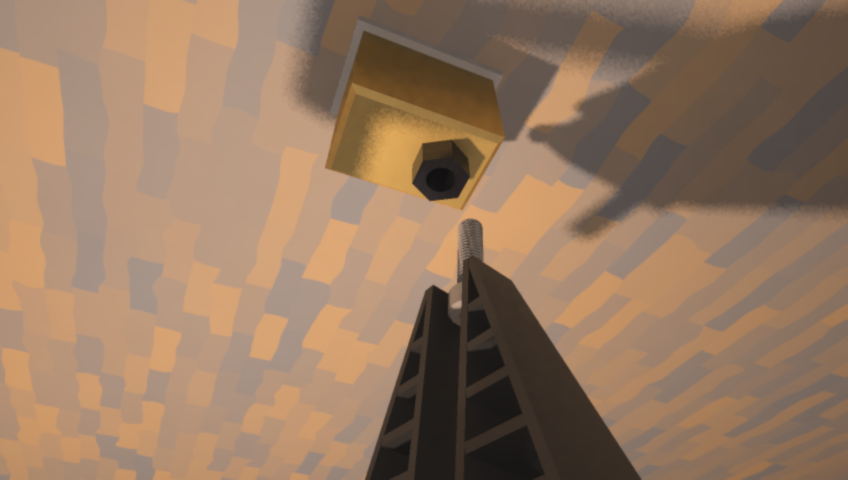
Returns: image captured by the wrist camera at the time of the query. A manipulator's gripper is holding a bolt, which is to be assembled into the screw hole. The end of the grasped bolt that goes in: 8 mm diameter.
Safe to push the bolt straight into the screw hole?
No. Tilt the bolt's back end 4 degrees to the right, pivoting on its tip. Shift the bolt 8 mm to the left and 19 mm nearer to the camera. Then guide it straight in.

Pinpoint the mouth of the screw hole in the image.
(440, 180)

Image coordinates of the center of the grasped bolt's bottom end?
(470, 226)

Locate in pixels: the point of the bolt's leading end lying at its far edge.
(470, 235)

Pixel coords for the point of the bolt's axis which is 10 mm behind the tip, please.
(470, 249)

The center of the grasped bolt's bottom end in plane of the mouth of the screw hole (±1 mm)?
Yes

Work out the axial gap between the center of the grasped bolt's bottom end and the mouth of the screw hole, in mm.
0

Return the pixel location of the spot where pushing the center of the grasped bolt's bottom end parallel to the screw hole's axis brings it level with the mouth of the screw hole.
(470, 226)

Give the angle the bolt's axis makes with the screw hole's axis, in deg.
4
